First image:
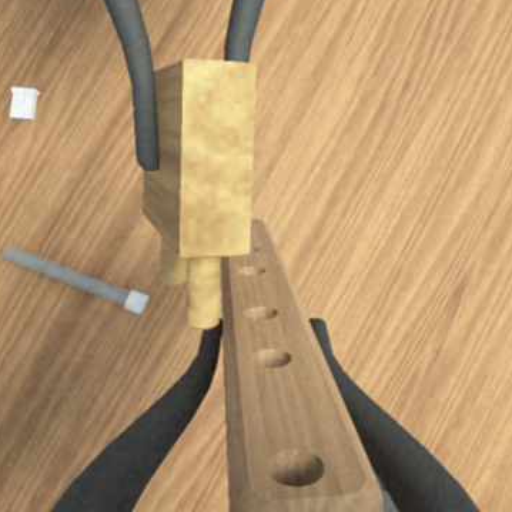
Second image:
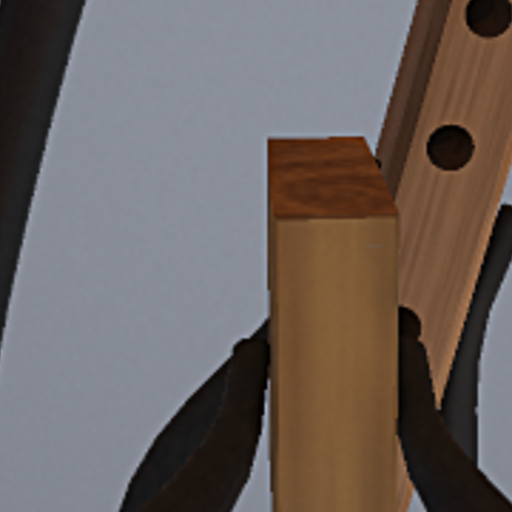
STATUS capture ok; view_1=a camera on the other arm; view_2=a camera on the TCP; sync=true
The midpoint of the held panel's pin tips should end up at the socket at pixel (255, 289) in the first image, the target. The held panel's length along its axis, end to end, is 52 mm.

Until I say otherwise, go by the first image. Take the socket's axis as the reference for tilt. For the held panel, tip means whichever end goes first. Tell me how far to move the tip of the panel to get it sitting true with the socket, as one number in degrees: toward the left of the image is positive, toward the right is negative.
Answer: -2°
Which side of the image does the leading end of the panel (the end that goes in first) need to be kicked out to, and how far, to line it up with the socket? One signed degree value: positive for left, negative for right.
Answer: -2°
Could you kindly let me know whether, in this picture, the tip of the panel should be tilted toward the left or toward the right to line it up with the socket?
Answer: The tip should be tilted toward the right.
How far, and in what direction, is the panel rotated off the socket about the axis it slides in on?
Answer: 15 degrees counterclockwise
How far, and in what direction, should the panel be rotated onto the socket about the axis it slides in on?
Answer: 15 degrees clockwise
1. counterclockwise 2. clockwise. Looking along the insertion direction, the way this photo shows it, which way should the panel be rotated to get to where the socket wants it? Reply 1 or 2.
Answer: 2
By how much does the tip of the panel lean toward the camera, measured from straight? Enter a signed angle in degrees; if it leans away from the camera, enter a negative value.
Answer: 2°
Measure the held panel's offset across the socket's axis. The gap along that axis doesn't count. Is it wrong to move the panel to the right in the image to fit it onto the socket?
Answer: No
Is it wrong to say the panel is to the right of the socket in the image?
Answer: Yes
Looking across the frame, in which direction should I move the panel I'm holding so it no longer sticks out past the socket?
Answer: To the right.
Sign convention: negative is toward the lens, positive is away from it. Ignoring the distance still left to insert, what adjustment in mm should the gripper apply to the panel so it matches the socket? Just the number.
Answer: 7.9
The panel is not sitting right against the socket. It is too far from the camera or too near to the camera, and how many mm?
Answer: Too near to the camera, by 7.9 mm.
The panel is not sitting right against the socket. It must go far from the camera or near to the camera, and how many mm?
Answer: Far from the camera, by 7.9 mm.
